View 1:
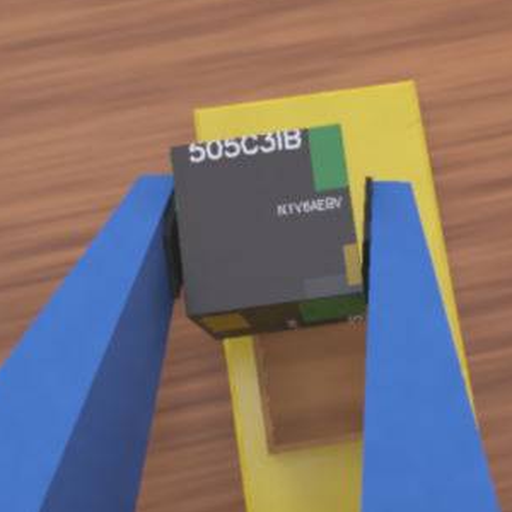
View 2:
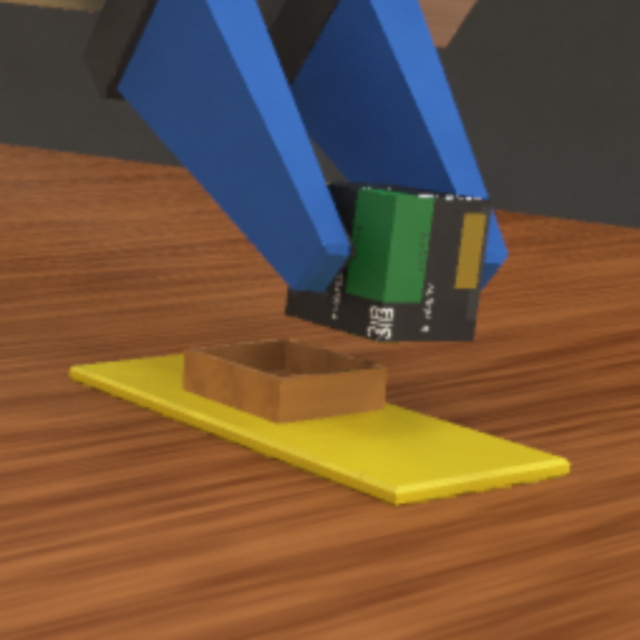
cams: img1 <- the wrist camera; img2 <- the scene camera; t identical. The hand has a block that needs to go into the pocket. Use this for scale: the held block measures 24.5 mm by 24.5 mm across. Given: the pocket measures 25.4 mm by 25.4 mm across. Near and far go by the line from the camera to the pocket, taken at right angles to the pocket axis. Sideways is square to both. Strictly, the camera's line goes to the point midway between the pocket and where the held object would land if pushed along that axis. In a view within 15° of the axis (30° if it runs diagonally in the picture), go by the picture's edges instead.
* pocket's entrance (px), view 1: (337, 359)
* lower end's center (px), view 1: (281, 257)
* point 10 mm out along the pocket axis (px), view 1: (340, 353)
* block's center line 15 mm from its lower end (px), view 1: (273, 237)
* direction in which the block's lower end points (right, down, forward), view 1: [0.03, 0.22, 0.98]
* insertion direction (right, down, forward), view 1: [-0.04, 0.22, 0.98]
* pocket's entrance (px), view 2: (283, 357)
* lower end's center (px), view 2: (376, 328)
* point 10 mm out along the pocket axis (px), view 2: (286, 309)
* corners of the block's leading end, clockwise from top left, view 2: (284, 315), (375, 315), (473, 341), (378, 342)
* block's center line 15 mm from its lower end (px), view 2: (386, 252)
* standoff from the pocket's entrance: 9.0 mm
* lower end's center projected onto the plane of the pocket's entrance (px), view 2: (374, 373)
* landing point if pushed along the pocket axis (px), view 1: (282, 267)

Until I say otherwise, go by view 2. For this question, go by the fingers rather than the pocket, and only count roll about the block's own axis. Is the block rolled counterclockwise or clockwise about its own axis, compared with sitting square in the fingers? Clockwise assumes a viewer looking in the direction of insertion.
counterclockwise

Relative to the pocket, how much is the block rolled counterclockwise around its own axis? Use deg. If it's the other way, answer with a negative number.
-1

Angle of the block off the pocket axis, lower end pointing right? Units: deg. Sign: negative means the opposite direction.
-4

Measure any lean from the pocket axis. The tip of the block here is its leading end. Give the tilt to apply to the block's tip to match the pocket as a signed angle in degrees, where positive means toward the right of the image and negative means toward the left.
+4°

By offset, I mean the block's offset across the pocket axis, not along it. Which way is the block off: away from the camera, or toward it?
toward

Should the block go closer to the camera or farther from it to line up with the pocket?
Farther

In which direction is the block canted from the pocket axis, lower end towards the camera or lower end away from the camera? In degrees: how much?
2° towards

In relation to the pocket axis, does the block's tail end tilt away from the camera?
yes
